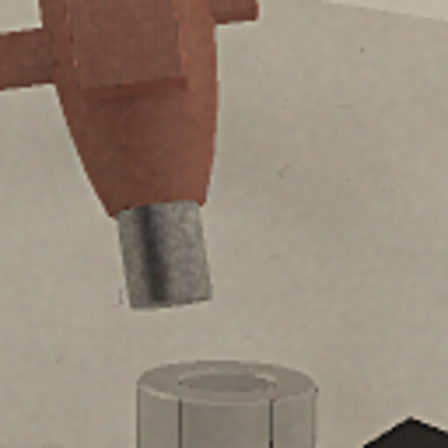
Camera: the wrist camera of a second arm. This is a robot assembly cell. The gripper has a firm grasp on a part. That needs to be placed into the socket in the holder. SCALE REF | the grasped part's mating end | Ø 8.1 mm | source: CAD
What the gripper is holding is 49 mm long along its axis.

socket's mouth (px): [227, 379]
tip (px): [171, 304]
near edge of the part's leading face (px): [169, 301]
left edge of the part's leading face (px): [132, 309]
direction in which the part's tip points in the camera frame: [0.15, 0.99, 0.04]
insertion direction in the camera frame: [-0.04, 0.96, 0.28]
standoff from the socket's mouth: 7.3 mm
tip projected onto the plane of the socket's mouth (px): [170, 377]
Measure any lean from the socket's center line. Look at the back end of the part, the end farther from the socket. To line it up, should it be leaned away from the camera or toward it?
Toward it
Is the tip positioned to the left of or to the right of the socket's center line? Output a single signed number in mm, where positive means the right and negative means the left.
-5.6
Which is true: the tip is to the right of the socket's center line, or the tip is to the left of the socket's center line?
left
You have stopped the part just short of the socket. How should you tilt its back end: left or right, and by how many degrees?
Right, 10°
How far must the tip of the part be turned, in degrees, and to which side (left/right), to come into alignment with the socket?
10 degrees, left
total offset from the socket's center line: 5.6 mm
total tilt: 18°
